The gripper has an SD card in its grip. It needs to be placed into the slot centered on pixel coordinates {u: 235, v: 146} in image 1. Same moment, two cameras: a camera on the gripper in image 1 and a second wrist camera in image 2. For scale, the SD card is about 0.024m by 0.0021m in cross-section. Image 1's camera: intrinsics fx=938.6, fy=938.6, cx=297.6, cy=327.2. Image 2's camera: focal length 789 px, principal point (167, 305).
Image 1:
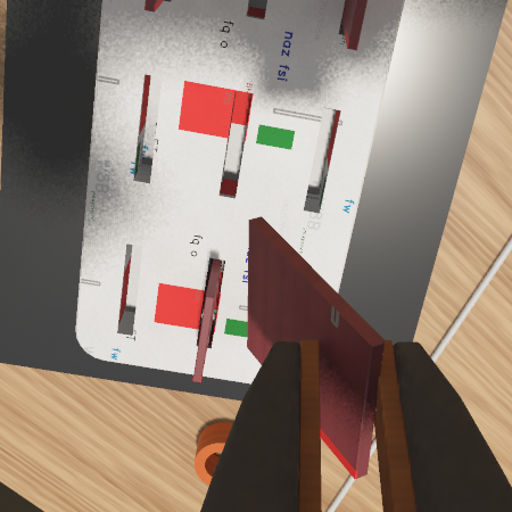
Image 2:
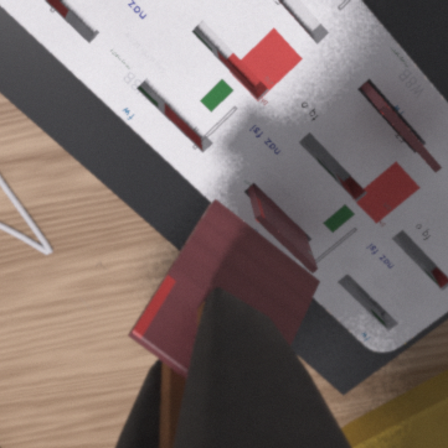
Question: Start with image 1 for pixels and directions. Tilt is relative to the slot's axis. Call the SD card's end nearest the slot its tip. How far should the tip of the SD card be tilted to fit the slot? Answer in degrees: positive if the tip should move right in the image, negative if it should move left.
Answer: +32°

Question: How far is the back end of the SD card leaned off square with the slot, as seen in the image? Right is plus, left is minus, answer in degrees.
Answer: 32°

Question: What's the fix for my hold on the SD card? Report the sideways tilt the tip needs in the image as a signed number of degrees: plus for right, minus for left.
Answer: 32°

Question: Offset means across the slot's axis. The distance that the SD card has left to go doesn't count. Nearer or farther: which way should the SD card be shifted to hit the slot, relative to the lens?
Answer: Farther

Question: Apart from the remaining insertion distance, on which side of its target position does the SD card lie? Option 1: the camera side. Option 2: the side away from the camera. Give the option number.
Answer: 1

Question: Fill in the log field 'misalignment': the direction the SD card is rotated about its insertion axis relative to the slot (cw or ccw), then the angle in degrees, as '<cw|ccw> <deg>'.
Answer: ccw 11

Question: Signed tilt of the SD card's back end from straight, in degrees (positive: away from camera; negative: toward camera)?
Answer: +6°

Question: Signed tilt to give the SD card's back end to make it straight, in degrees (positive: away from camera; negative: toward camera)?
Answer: -6°

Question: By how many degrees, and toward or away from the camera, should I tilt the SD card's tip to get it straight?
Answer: 6 degrees, away from the camera.

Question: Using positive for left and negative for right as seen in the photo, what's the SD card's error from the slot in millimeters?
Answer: -7.5 mm

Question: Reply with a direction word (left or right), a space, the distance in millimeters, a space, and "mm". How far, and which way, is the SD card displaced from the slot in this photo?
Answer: right 7.5 mm

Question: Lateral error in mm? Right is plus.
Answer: 7.5 mm
